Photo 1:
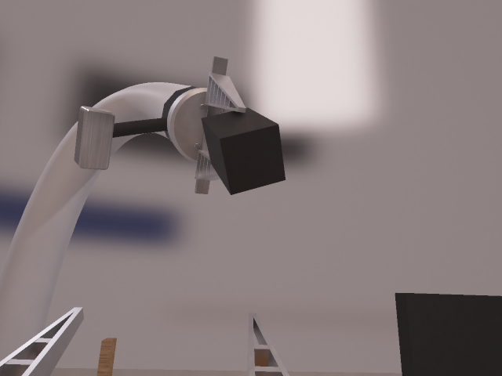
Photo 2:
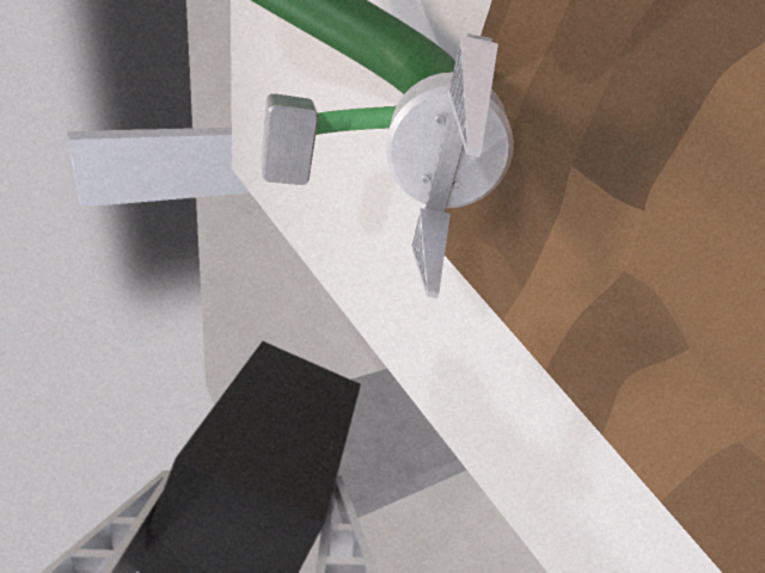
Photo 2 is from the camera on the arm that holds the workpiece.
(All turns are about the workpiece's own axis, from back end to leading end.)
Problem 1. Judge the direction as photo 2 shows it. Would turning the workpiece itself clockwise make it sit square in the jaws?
No
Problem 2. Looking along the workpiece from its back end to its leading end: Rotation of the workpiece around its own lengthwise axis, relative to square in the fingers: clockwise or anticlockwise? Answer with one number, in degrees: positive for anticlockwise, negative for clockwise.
-21
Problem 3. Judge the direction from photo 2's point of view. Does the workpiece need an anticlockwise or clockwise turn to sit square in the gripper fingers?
Anticlockwise
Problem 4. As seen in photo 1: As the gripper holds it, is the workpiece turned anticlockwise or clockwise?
Anticlockwise
